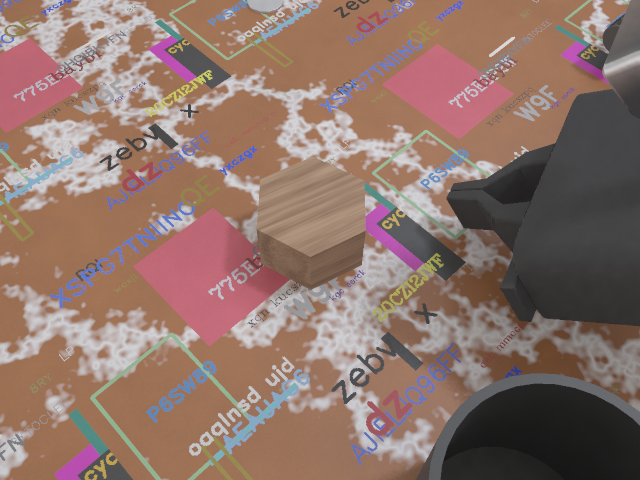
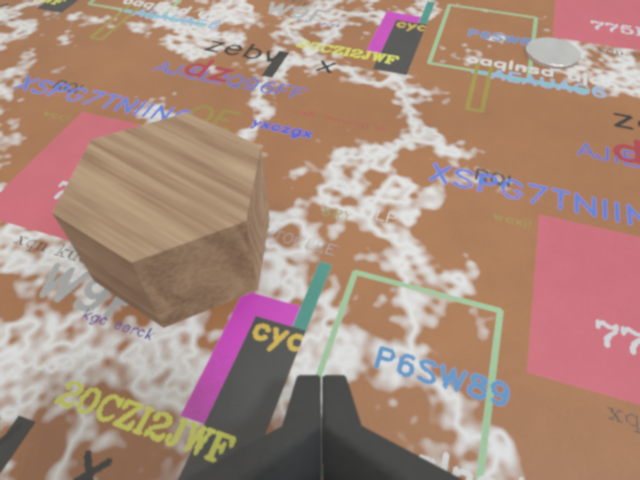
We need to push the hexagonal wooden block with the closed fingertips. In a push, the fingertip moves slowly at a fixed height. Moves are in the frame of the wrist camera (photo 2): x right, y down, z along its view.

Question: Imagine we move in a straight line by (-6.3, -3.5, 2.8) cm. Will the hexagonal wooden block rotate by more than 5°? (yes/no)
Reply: yes

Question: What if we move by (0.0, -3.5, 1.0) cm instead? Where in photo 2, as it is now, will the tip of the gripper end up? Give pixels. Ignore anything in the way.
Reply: (321, 257)
